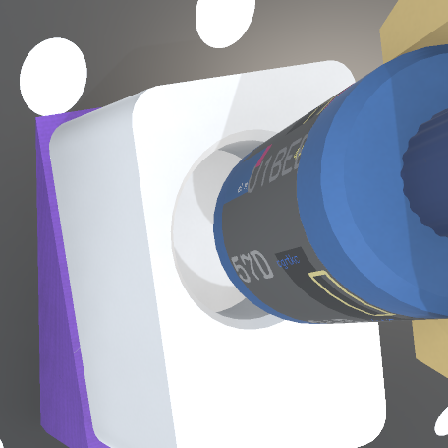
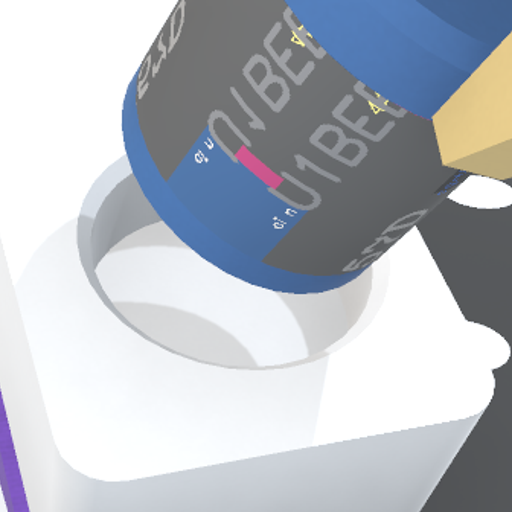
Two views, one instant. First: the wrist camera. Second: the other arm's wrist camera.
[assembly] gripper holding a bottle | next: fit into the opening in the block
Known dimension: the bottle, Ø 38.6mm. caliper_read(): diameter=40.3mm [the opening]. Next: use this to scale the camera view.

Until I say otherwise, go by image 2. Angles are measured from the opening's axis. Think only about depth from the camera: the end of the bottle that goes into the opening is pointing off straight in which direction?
Away from the camera
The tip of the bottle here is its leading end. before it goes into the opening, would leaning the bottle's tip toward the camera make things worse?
no
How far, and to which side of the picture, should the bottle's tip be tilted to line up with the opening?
19° to the right
